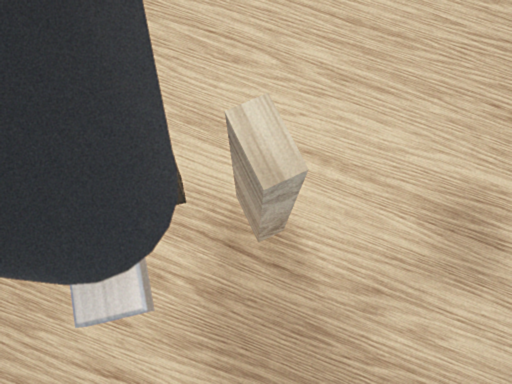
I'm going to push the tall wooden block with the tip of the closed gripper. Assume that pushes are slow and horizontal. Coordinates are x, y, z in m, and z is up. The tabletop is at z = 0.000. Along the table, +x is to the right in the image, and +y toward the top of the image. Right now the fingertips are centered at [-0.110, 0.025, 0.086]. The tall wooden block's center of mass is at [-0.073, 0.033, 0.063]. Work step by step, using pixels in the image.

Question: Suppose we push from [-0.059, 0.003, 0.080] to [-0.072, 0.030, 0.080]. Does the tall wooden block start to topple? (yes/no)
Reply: Center of mass: [261, 187]
Path: [295, 243] to [265, 184]
The push is 0.080 m up, and the edge of the base is 0.016 m past the center of mass.
Tipping takes table friction over about 0.2, and most tables have more.
Answer: yes
